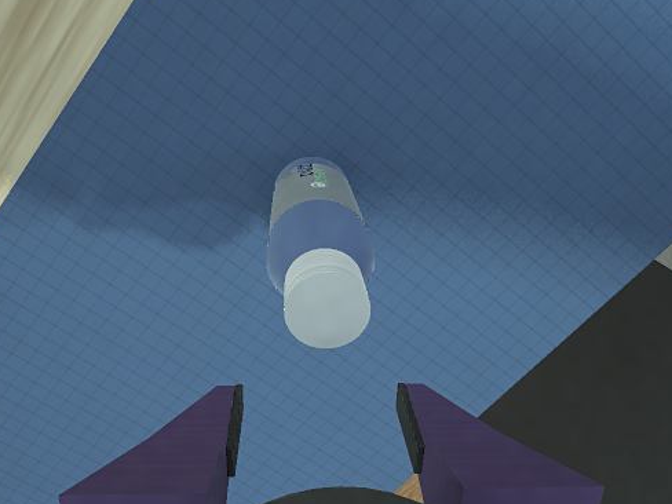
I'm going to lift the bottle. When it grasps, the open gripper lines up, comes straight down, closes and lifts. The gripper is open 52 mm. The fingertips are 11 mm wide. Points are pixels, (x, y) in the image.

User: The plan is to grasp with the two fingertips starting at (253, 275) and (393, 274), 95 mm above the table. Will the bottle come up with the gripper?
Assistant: Yes.
